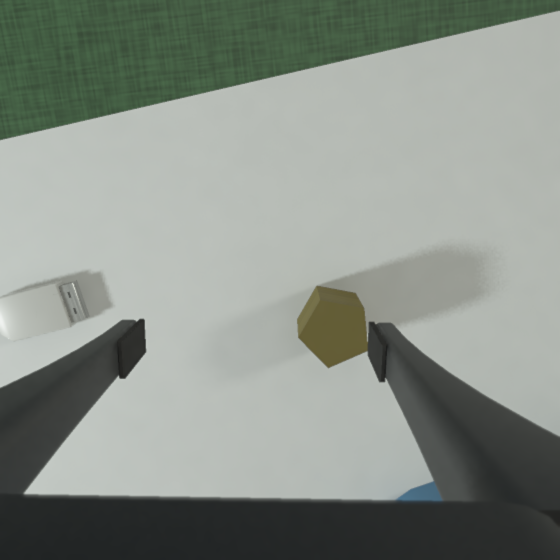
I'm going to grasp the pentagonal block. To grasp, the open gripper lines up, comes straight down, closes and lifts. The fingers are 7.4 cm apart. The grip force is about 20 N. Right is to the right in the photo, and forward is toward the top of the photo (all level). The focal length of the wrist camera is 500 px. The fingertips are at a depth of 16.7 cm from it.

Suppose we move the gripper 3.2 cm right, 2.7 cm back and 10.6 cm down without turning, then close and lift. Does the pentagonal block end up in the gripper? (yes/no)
yes

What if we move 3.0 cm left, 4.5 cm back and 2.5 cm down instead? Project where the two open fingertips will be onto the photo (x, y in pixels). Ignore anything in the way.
(94, 422) and (277, 425)

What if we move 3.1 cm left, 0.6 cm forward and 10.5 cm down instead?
(142, 261) and (279, 263)

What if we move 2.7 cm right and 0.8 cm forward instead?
(224, 314) and (450, 316)

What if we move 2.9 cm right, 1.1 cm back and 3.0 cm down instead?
(241, 337) and (428, 340)

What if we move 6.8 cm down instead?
(186, 288) and (344, 290)

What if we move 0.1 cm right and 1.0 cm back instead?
(149, 362) and (368, 365)

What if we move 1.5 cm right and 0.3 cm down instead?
(191, 332) and (410, 335)

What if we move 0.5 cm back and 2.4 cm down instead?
(164, 327) and (357, 329)
